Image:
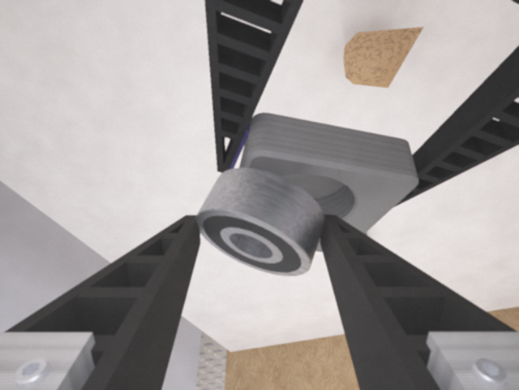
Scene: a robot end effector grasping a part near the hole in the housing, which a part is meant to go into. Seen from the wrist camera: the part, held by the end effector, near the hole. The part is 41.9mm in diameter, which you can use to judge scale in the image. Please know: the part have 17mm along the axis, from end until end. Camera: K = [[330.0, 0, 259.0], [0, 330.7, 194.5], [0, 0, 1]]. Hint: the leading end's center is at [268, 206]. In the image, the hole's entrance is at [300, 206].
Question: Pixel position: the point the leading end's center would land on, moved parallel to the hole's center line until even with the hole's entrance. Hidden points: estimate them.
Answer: [269, 186]
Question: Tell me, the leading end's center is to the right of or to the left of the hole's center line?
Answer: Left
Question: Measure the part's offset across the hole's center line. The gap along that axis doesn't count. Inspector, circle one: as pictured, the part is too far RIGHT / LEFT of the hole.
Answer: Left
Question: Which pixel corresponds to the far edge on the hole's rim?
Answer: [298, 230]
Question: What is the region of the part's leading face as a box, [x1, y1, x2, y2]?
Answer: [216, 167, 325, 238]
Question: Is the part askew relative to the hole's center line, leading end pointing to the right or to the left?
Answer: Right
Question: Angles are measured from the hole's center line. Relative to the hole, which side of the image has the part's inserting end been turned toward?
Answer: Right
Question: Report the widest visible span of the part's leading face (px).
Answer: 117
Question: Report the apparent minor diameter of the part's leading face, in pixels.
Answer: 56
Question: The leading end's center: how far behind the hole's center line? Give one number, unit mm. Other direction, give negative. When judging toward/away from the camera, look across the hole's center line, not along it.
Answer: -14
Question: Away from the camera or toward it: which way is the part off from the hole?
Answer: toward
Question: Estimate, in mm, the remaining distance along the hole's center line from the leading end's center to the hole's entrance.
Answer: 9 mm
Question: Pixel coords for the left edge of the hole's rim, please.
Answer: [249, 205]
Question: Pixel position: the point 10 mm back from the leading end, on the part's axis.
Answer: [258, 229]
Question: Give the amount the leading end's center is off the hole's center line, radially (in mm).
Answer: 19
